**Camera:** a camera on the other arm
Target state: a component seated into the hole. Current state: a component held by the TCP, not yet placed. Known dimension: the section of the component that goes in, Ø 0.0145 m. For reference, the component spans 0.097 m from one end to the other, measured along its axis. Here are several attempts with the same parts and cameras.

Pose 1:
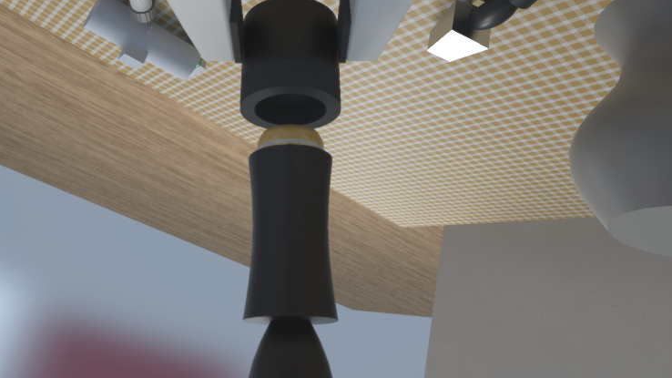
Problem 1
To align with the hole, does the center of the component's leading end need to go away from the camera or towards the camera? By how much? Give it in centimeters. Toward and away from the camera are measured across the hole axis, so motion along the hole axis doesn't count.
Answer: 0.00 cm
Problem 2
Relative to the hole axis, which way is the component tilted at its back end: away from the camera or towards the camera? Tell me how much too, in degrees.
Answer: 0°
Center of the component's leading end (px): (290,136)
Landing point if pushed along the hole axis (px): (290,110)

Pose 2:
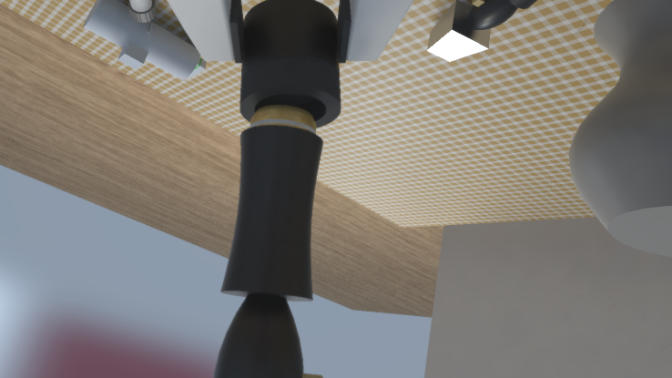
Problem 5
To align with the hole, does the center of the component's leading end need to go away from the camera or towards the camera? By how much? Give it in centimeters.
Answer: Away, 0.10 cm
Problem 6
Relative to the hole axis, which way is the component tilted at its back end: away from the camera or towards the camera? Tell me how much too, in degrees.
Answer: Away, 4°
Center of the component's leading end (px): (284,116)
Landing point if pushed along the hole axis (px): (284,108)

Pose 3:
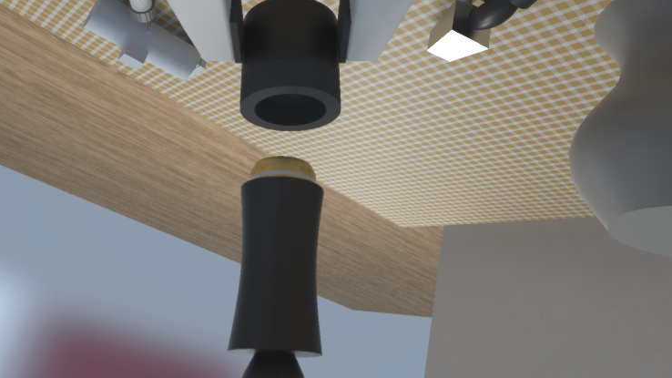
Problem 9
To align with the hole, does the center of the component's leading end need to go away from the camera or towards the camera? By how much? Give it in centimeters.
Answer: Towards, 0.44 cm
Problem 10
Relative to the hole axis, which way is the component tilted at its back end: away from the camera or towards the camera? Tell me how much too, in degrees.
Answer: Towards, 2°
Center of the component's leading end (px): (283,167)
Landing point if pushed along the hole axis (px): (283,118)

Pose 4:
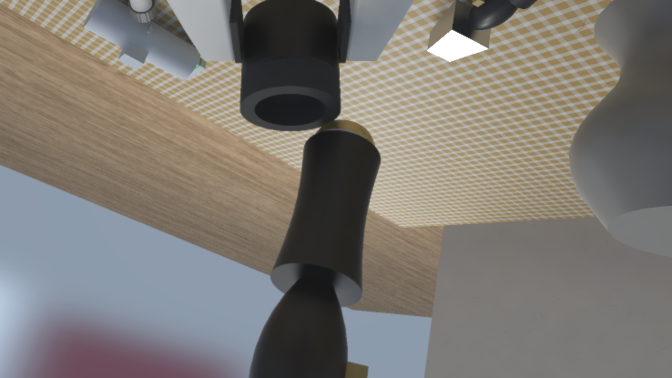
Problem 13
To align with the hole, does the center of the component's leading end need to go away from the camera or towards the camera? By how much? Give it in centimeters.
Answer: Towards, 1.05 cm
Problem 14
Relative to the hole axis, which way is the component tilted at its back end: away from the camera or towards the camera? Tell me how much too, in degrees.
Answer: Towards, 16°
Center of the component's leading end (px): (345,137)
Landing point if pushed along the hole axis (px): (345,128)
